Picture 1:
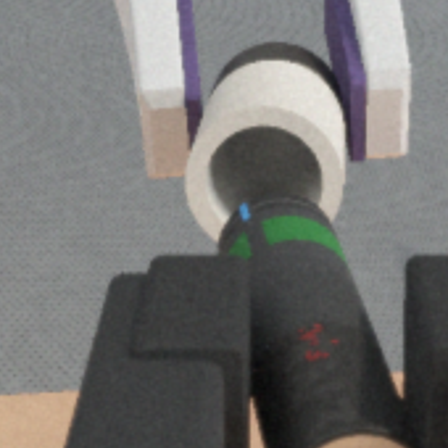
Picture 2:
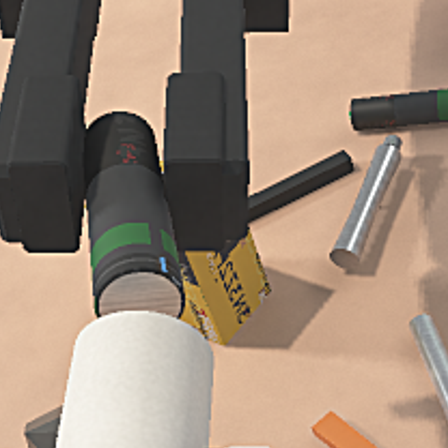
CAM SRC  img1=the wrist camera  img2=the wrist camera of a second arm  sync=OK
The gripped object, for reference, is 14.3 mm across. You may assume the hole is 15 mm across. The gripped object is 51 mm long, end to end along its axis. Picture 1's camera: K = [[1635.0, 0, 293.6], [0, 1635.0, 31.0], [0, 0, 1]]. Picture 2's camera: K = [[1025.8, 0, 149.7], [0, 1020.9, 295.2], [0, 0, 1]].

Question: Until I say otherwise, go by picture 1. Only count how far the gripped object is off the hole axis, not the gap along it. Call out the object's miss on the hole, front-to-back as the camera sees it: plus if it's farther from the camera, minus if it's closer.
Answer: +3.3 mm
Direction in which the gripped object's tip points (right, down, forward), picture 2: [0.09, 0.62, -0.78]
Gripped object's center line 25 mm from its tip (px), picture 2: (128, 215)
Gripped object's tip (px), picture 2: (140, 305)
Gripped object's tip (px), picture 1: (276, 245)
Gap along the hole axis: 13.5 mm
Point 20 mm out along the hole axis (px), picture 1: (255, 233)
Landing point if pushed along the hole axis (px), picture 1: (280, 210)
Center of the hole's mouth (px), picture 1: (264, 182)
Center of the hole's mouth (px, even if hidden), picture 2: (144, 357)
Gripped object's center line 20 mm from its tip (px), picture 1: (303, 330)
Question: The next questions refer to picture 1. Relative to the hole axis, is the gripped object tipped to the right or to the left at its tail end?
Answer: Right
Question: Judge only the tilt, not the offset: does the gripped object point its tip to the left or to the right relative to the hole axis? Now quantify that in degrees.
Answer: 12° left
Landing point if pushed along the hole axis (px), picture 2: (131, 373)
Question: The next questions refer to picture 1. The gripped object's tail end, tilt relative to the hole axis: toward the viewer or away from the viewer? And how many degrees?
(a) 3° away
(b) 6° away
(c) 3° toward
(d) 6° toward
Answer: b
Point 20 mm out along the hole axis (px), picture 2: (156, 259)
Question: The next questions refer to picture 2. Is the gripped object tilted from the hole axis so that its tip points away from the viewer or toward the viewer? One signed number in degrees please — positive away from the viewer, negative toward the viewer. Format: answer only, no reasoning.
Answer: -10
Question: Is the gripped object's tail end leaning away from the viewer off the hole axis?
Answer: Yes
